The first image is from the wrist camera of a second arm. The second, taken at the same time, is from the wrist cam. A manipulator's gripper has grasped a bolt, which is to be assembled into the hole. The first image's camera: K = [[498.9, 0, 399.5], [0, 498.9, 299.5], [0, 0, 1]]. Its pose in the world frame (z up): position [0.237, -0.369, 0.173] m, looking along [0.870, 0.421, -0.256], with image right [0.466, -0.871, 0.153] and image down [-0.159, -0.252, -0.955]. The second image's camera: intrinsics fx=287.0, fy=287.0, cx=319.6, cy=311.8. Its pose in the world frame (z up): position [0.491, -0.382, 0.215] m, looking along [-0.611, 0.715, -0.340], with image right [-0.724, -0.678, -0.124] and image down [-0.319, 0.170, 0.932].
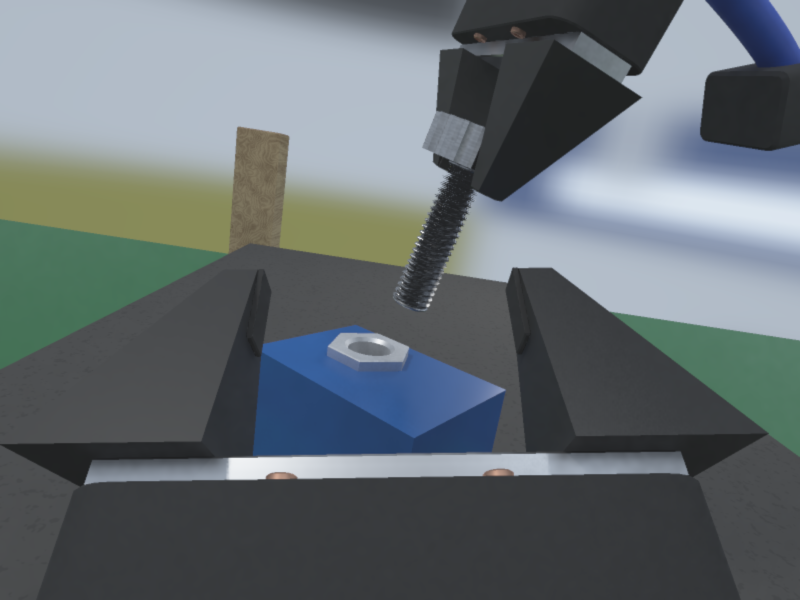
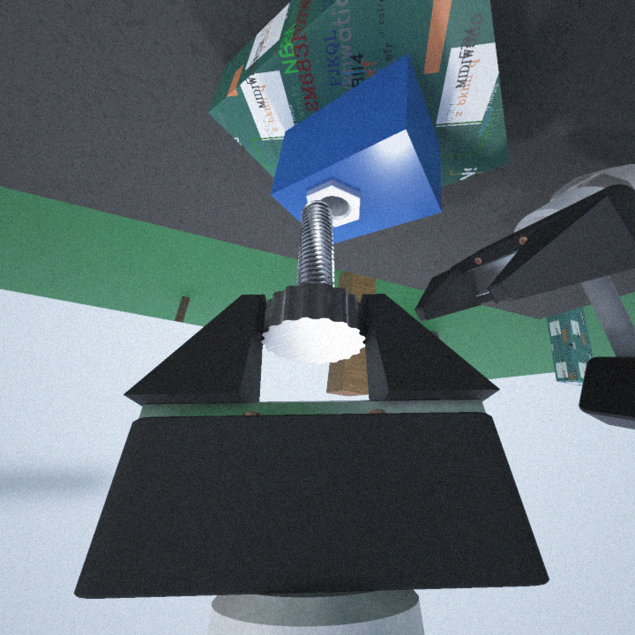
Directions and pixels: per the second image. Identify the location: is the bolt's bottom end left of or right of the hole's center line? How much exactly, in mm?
Left, 8.4 mm

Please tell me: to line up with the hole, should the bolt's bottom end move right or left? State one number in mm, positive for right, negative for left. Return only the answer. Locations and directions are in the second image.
8.4

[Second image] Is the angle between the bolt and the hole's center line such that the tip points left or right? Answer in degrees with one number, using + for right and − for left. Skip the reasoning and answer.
-5

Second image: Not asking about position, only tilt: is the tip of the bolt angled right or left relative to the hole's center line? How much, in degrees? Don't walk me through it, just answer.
Left, 5 deg

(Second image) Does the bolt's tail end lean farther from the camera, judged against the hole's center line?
No

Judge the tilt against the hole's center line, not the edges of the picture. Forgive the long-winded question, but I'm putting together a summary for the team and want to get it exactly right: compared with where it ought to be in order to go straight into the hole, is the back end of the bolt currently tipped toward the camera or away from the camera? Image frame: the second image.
Toward

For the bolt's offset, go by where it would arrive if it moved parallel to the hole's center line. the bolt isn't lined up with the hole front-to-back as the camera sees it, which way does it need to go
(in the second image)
back, away from the camera

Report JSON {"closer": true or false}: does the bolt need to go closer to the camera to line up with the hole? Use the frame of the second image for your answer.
{"closer": false}

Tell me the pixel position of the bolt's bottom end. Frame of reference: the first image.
[409, 303]

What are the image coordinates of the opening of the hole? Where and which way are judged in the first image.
[370, 346]

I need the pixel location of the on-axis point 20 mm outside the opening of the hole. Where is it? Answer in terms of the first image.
[377, 298]

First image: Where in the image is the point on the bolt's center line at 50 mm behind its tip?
[458, 190]

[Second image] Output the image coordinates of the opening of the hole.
[333, 208]

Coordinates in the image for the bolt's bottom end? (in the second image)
[317, 212]

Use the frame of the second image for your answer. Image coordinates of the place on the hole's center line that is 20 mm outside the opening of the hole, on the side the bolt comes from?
[329, 237]

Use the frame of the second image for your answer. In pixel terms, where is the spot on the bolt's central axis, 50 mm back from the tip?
[315, 293]

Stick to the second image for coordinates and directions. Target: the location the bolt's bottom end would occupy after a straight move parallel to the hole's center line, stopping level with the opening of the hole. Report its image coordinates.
[321, 186]

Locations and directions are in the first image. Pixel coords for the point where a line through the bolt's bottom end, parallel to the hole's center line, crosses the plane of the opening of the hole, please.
[403, 341]

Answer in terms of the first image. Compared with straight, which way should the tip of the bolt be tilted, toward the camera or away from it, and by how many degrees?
Toward the camera, 3°

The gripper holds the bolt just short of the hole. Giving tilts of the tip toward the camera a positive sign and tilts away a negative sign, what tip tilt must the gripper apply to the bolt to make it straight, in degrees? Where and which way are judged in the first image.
+3°
